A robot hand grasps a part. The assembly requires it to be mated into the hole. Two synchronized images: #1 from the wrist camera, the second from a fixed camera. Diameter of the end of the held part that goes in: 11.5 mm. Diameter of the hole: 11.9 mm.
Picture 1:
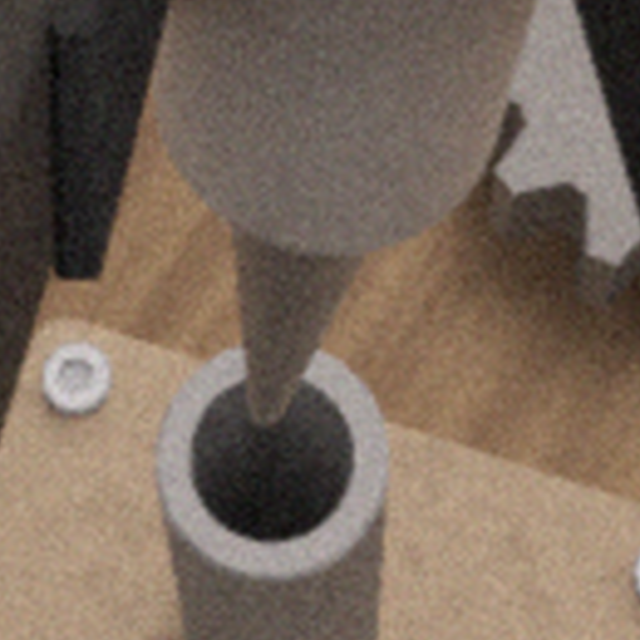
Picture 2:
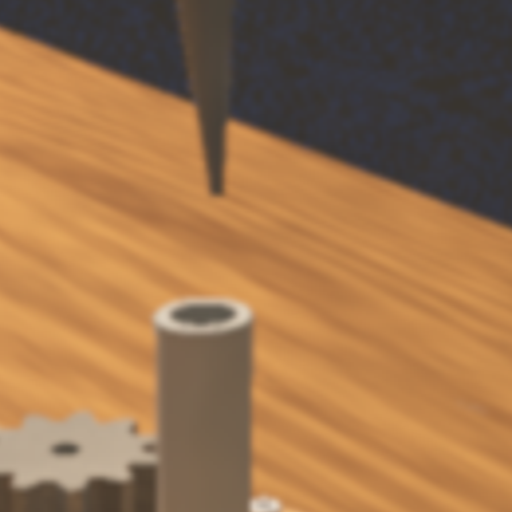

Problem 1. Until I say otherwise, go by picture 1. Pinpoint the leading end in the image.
(265, 410)
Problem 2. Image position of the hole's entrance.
(271, 457)
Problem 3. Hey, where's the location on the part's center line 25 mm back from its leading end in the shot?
(297, 244)
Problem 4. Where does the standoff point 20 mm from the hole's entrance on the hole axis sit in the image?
(266, 374)
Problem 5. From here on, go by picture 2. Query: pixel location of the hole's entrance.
(203, 314)
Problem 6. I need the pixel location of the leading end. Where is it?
(217, 196)
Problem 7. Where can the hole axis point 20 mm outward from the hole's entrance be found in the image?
(202, 201)
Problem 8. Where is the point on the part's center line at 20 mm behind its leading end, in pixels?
(209, 75)
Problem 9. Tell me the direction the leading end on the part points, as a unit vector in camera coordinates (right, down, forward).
[0.11, 0.94, 0.32]
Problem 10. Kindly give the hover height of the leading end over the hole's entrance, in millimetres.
21.2
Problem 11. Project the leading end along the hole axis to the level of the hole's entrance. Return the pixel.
(217, 316)
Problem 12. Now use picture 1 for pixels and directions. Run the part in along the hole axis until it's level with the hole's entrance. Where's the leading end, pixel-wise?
(271, 494)
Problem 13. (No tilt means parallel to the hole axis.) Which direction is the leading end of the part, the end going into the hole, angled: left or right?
left
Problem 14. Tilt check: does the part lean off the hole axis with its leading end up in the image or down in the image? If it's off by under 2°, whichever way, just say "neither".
Down
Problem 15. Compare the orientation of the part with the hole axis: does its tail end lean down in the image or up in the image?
Up
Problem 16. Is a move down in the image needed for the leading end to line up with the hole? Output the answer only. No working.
No
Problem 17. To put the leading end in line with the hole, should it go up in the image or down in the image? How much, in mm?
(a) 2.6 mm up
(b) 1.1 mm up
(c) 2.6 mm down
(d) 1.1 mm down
a
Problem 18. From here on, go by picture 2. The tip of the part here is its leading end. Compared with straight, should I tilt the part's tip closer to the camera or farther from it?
Farther from the camera.
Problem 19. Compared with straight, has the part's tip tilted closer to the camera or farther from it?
Closer to the camera.
